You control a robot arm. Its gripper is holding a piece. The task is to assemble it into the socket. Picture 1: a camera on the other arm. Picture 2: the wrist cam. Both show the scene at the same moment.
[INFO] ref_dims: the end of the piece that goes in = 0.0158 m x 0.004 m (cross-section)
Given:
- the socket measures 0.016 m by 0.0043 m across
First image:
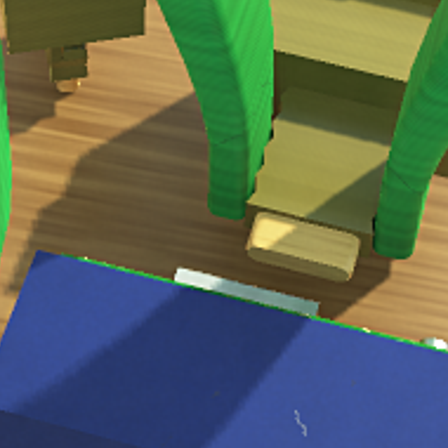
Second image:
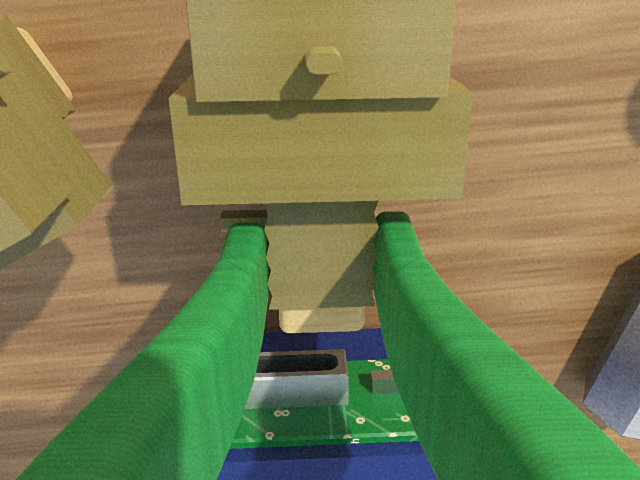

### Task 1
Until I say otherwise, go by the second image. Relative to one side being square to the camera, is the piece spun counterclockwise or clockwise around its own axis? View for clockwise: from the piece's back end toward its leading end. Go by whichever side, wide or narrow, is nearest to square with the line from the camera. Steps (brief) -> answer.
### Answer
Across its leading end, its midline runs from (281, 327) to (361, 325)
Square to the camera, that would run from (281, 326) to (362, 325)
So it's rolled about 2° counterclockwise
=> counterclockwise
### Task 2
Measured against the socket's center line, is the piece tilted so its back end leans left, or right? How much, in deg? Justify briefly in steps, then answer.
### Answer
Leading end at (321, 326)
50 mm back along its center line: (318, 45)
If it were straight, that would be at (316, 45)
The difference has a component of 2.5 px right
At about 6.66 px/mm, that's 2.5 / 6.66 = 0.4 mm
Its back end leans asin(0.4 / 50) = 0° that way
=> 0 degrees
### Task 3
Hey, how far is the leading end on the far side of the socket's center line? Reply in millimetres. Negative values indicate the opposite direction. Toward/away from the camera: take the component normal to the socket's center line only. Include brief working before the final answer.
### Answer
The second image: leading end at (321, 326), socket at (293, 363)
The first image: leading end at (298, 264), socket at (247, 299)
Let g be the gap along the axis, d the offset away from the second image's camera, and s the offset to the right in the second image
s ≈ 5.5 mm
In the second image it looks 6.4 mm out along the axis: 0.8 g + 0.6 d - 0.02 s = 6.4
In the first image it looks 6.9 mm out along the axis: 0.86 g - 0.5 d + 0.05 s = 6.9
Solving: g = 7.9 mm, d = 0.3 mm
=> 0.3
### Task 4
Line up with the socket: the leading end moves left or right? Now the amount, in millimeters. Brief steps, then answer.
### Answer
Leading end at (321, 326), socket at (293, 363)
Gap along the axis ≈ 7.9 mm
Pushed straight in, it lands at (322, 360)
Its miss has a component of 28.9 px right
Scale that way ≈ 5.21 px/mm
Offset = 28.9 / 5.21 = 5.5 mm
=> left, 5.5 mm
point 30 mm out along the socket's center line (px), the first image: (296, 135)
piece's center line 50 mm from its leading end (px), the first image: (371, 12)
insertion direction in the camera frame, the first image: [-0.25, 0.75, -0.61]
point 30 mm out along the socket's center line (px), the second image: (287, 219)
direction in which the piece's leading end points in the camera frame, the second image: [0.01, 0.90, 0.43]
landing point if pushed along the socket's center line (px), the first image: (285, 310)
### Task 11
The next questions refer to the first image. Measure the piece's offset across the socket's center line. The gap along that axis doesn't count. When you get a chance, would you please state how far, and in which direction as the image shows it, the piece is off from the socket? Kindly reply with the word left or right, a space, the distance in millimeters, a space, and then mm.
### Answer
right 5.6 mm
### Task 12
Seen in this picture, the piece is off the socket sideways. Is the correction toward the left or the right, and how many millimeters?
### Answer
Toward the left, 5.6 mm
